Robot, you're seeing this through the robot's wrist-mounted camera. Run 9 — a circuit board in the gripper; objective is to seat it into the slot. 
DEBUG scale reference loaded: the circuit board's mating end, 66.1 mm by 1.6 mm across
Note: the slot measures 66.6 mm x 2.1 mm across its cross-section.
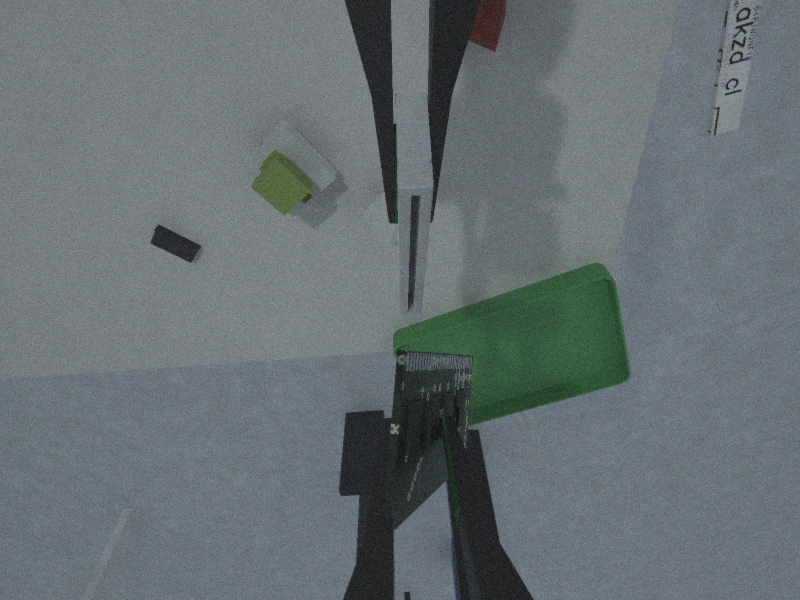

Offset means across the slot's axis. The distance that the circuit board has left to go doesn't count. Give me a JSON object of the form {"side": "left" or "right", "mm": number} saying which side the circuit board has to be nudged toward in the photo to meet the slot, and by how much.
{"side": "left", "mm": 7.6}
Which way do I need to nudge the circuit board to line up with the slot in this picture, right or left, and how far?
Left, 7.6 mm
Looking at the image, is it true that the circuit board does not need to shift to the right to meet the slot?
Yes
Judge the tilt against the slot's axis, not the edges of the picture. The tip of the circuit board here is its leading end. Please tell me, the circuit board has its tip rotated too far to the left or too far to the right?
Too far to the right.
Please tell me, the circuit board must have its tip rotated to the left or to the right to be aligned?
To the left.
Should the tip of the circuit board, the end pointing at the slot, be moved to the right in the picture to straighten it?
No
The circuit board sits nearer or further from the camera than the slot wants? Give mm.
Nearer, 5.5 mm.
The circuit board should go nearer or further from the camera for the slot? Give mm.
Further, 5.5 mm.
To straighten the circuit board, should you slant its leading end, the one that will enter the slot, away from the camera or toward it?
away
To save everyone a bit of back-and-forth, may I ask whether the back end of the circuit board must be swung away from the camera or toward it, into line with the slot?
Toward
